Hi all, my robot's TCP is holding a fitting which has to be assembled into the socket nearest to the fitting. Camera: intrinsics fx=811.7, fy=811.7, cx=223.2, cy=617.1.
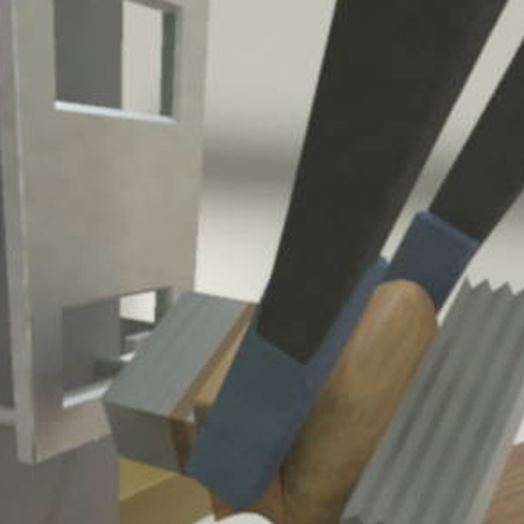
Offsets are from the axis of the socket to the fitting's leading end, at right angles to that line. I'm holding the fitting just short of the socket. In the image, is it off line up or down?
down

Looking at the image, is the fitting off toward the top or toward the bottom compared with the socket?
It's off toward the bottom of the image.

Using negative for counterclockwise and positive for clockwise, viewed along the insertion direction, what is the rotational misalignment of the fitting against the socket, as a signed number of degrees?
-28°

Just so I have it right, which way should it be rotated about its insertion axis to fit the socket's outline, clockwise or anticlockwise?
Clockwise

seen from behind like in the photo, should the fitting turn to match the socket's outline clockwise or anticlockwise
clockwise

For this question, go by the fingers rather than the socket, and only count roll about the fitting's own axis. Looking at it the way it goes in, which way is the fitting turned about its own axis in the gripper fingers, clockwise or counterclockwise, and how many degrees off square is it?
28° counterclockwise

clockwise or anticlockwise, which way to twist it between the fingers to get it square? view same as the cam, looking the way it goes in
clockwise

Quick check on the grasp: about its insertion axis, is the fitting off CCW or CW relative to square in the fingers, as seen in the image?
CCW

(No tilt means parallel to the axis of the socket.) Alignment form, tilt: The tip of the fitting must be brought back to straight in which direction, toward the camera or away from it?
The tip must be brought back 3° away from the camera.

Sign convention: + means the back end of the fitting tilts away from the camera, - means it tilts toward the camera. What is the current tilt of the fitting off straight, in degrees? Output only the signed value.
+3

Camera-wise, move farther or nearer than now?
Farther
